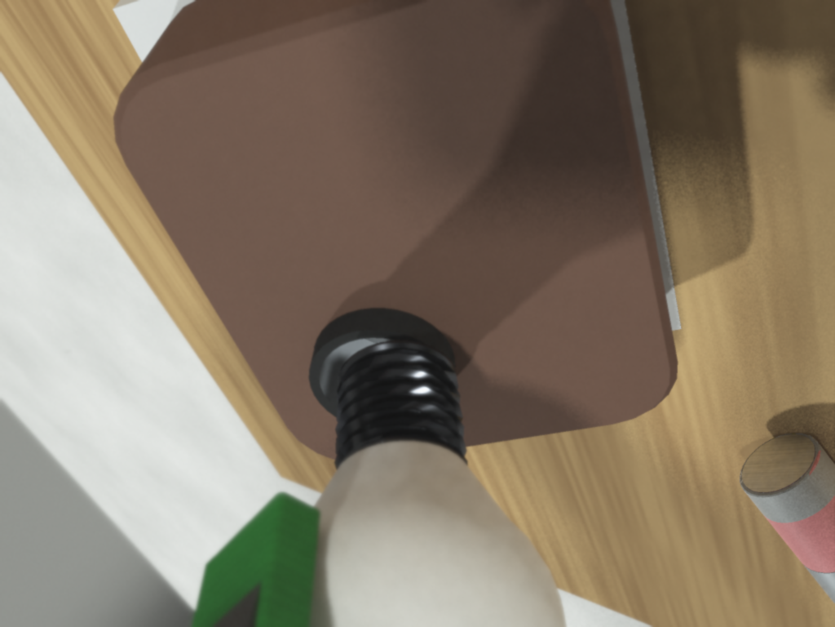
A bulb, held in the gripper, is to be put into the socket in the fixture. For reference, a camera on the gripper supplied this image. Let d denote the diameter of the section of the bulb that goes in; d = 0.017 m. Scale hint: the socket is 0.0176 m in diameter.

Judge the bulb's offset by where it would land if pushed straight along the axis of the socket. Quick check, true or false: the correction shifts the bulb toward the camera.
False
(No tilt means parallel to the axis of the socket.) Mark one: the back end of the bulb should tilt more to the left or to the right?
left
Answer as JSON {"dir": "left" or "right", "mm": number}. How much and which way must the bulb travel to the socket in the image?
{"dir": "left", "mm": 2.2}
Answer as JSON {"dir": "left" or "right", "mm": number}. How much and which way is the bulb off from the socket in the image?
{"dir": "right", "mm": 2.2}
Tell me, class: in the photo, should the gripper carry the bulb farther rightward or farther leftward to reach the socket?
It should carry it farther leftward.
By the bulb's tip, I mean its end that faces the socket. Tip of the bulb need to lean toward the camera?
No
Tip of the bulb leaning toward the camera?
Yes
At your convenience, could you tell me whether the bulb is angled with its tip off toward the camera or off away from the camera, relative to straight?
Toward
